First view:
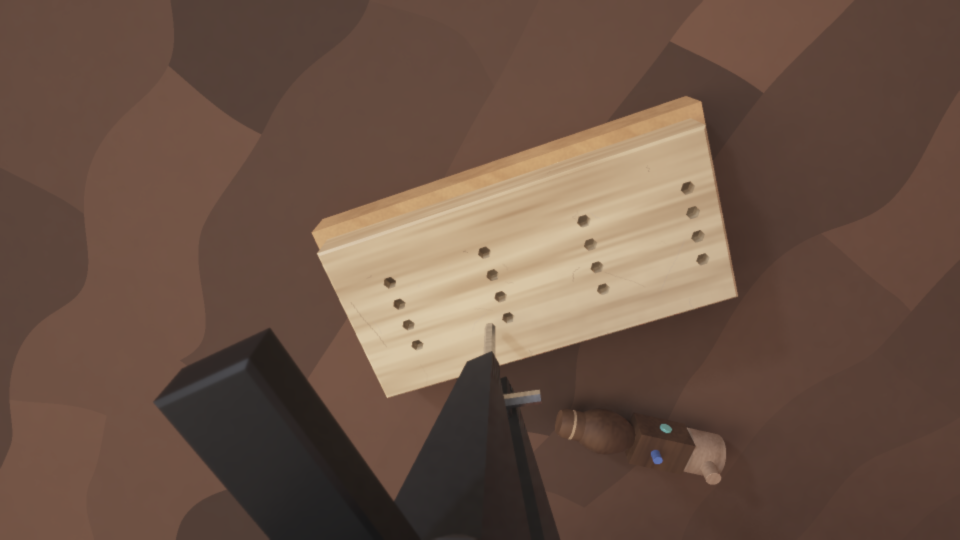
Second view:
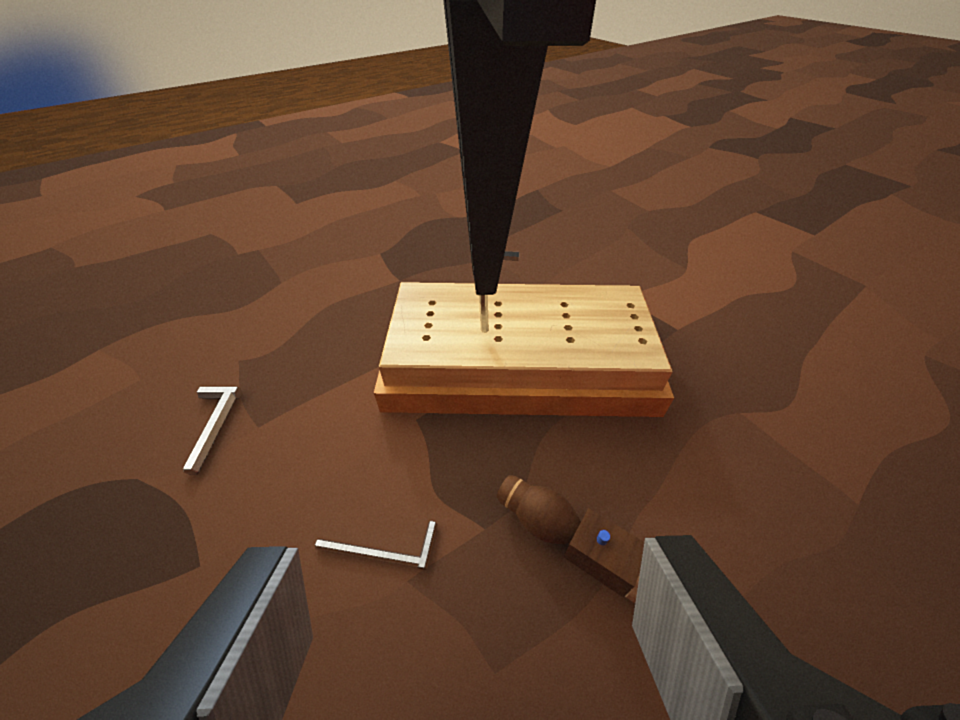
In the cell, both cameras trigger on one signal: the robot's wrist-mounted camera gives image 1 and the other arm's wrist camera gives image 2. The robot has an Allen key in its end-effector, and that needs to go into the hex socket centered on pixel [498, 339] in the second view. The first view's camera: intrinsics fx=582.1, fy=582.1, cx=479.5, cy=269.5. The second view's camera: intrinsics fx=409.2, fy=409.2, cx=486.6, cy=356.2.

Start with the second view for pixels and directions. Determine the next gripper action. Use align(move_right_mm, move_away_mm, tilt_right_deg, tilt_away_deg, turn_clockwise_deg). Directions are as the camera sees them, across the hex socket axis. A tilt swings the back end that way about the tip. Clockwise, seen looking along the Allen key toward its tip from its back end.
align(5.1, -0.7, 2, 1, -8)
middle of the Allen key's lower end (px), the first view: [490, 326]
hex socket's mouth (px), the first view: [508, 317]
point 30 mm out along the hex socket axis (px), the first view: [513, 378]
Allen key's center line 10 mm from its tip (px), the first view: [489, 346]
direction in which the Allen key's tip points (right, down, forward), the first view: [0.03, -0.42, 0.91]
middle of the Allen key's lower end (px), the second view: [484, 330]
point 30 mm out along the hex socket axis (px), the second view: [500, 273]
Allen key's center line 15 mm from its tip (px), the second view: [483, 299]
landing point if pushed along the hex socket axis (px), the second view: [484, 337]
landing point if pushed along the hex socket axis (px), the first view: [490, 320]
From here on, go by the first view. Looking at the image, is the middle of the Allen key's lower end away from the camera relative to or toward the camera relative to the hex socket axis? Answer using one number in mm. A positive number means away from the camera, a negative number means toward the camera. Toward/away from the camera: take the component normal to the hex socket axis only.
0.6
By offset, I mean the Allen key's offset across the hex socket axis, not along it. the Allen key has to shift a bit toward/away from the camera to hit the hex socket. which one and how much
toward, 0.6 mm
